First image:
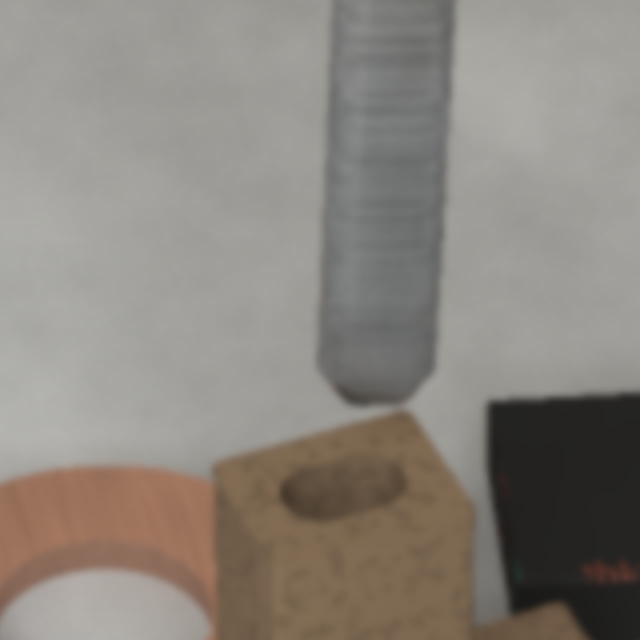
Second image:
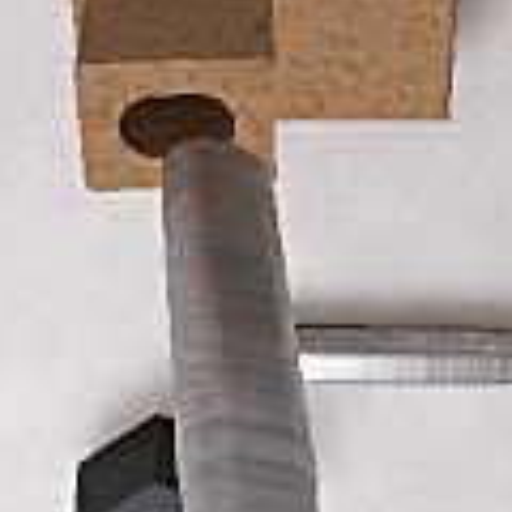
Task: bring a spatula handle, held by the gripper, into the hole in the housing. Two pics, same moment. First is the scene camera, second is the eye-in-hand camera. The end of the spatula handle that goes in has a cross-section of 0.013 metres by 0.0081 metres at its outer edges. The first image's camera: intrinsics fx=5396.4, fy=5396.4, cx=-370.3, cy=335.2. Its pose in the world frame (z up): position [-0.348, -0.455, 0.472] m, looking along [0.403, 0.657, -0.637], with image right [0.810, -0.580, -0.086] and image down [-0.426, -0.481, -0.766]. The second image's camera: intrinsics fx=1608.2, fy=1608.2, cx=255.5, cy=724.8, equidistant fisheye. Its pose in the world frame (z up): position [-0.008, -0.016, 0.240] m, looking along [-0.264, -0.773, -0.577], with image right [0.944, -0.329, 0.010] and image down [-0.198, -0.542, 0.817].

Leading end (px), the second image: (214, 157)
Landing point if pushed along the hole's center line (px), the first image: (374, 464)
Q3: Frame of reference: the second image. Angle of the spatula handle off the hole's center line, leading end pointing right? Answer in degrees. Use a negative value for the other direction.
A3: -4
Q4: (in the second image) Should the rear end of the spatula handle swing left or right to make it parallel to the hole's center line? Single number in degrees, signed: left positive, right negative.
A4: +4
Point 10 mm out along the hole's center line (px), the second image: (174, 172)
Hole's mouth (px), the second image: (177, 126)
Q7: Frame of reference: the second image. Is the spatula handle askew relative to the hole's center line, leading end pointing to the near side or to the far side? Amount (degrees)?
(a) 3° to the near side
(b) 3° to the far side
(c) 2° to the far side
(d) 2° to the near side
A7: b
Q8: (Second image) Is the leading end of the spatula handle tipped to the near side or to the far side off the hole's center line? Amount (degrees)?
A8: 3° to the far side
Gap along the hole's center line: 10.3 mm
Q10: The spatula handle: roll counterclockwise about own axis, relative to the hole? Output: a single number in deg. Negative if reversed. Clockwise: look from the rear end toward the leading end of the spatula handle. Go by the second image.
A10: -19
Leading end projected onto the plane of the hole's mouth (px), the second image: (215, 110)
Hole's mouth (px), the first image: (343, 487)
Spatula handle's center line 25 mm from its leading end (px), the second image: (227, 279)
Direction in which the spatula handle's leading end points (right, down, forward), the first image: [0.04, 0.81, 0.58]
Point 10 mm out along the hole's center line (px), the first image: (342, 419)
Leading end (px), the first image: (374, 393)
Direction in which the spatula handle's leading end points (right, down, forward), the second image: [-0.07, -0.78, 0.62]
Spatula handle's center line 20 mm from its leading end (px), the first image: (382, 244)
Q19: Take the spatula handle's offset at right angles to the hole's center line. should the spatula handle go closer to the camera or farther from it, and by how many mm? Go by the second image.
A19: farther from the camera, 2.6 mm
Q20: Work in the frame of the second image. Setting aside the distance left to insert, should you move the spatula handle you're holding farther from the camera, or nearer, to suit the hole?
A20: Farther
